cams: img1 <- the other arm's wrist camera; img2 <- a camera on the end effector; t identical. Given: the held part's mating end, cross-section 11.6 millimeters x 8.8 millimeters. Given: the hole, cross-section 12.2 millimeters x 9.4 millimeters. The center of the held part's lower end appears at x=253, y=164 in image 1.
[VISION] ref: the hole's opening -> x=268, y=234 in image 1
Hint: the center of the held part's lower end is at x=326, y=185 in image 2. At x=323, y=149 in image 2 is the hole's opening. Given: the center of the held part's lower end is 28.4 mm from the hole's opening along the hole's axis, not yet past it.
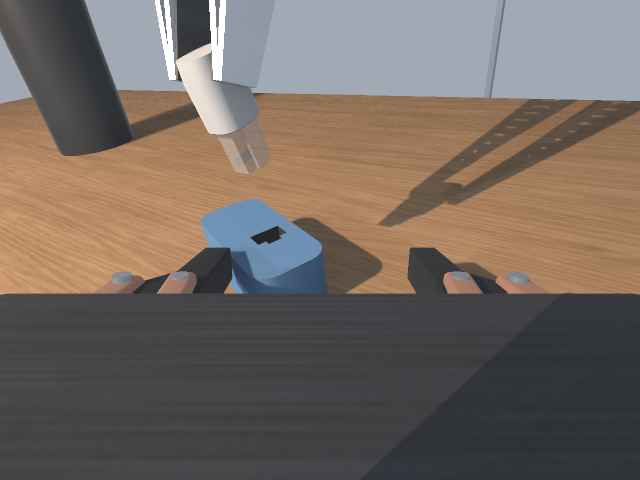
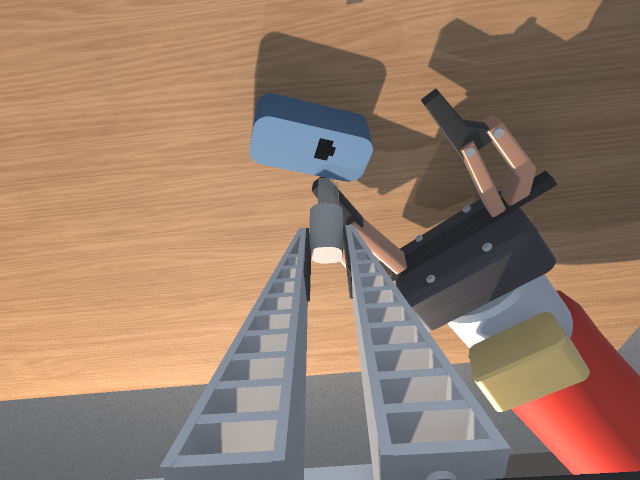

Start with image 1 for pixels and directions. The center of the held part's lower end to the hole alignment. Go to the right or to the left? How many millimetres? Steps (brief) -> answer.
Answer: Tip at x=253, y=164, hole at x=268, y=234
Gap along the axis ≈ 28.4 mm
Pushed straight in, it lands at x=268, y=235
Its miss has a component of 0.3 px to the right
Scale that way ≈ 2.65 px/mm
Offset = 0.3 / 2.65 = 0.1 mm
Final answer: 0.1 mm left
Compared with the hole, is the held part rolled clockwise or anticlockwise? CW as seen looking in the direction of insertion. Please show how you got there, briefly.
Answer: Across its tip, its midline runs from x=242, y=173 to x=264, y=154
Matched to the hole, that would run from x=239, y=172 to x=267, y=155
So it's rolled about 20° anticlockwise
Final answer: Anticlockwise
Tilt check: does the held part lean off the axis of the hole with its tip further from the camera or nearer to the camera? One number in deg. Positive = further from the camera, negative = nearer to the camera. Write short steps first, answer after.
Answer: If it were straight, the held part would be seen about 71° from end-on
It's seen about 65° from end-on
Its back end leans 71 - 65 = 6° nearer to the camera, so its tip points further from the camera
Final answer: 6
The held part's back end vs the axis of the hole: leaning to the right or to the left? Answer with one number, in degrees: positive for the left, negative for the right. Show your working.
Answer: Tip at x=253, y=164
30 mm back along its center line: x=212, y=73
If it were straight, that would be at x=233, y=66
The difference has a component of 21.6 px to the left
At about 3.53 px/mm, that's 21.6 / 3.53 = 6.1 mm
Its back end leans asin(6.1 / 30) = 12° that way, so its tip points to the right
Final answer: 12
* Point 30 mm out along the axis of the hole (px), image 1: x=252, y=159
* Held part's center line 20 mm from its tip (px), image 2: x=326, y=222
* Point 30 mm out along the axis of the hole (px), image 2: x=326, y=187
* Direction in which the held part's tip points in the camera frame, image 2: [0.01, -0.87, 0.50]
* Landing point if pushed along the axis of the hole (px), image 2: x=324, y=149
